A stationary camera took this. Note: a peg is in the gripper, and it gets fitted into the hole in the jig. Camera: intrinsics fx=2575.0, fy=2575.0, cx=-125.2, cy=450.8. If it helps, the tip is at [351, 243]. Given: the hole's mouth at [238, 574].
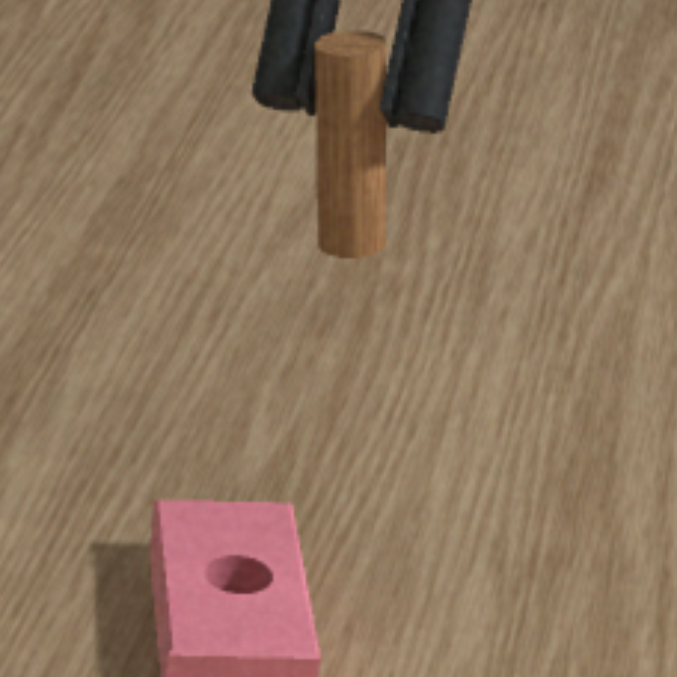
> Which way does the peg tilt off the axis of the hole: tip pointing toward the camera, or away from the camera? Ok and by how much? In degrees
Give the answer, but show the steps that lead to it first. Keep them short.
If it were straight, the peg would be seen about 64° from end-on
It's seen about 65° from end-on
Its tail end leans 65 - 64 = 1° away from the camera, so its tip points toward the camera
=> toward, 1°

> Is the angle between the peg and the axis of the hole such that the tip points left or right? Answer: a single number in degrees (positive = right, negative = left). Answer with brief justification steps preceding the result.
Tip at [351, 243]
30 mm back along its center line: [351, 111]
If it were straight, that would be at [366, 113]
The difference has a component of 15.2 px left
At about 4.93 px/mm, that's 15.2 / 4.93 = 3.1 mm
Its tail end leans asin(3.1 / 30) = 6° that way, so its tip points right
=> 6

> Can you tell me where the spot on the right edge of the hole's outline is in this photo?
[273, 578]

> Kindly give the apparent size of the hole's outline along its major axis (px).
69 px

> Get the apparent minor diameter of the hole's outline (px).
38 px

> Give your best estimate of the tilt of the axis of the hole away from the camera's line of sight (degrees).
56°

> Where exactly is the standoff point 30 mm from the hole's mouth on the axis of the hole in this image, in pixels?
[249, 462]

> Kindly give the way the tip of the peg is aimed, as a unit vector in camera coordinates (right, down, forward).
[0.09, 0.87, 0.48]

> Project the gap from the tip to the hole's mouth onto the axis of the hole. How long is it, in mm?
84.3 mm

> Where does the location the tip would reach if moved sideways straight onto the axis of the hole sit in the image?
[269, 243]

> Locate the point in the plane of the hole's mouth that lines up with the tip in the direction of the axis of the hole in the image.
[315, 574]
